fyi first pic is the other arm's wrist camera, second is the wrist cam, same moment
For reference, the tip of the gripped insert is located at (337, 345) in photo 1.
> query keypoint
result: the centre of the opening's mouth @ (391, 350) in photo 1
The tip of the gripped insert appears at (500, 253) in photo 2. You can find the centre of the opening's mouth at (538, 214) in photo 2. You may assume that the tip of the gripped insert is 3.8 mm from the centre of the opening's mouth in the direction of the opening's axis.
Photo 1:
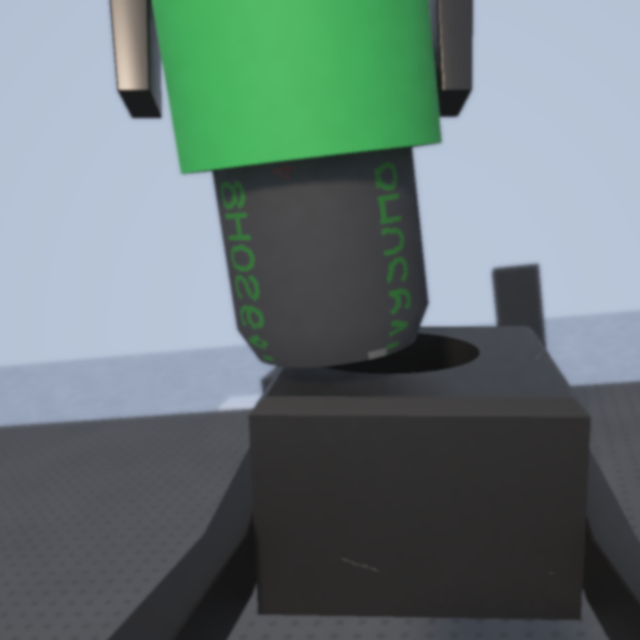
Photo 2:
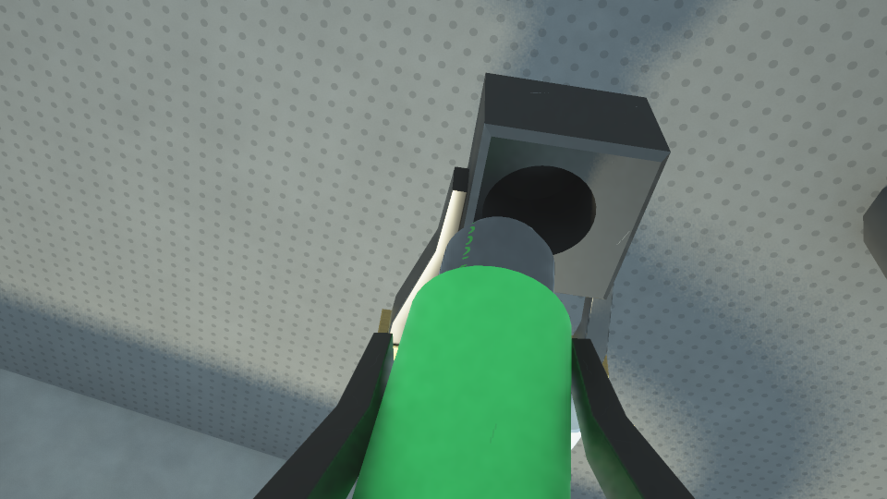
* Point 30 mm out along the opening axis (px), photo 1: (390, 174)
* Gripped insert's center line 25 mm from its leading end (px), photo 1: (316, 186)
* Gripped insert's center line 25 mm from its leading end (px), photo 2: (490, 316)
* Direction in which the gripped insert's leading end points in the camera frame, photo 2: [0.17, -0.62, 0.77]
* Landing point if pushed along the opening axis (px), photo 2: (500, 244)
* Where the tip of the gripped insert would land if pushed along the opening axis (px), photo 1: (337, 369)
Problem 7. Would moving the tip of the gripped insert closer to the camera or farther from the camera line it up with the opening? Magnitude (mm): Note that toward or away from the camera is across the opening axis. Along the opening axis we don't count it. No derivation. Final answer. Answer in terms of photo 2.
10 mm closer
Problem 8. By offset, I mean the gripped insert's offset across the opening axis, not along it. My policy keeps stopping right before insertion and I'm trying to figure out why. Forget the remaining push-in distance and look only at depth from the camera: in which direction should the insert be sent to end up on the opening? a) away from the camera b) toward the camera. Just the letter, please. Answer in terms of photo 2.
b
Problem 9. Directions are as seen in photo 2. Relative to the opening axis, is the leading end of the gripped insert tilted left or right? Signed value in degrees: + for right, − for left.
6
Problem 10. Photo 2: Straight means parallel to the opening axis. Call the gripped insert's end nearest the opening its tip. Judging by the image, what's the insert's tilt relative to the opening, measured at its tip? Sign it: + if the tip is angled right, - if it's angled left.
6°
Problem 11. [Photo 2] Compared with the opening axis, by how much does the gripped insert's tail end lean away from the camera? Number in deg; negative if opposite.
-2
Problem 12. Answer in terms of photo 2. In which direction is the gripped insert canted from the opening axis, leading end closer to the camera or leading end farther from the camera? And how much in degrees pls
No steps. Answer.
2° farther
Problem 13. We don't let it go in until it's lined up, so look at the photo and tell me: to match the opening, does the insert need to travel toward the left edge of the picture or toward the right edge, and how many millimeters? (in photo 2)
Toward the right edge, 11 mm
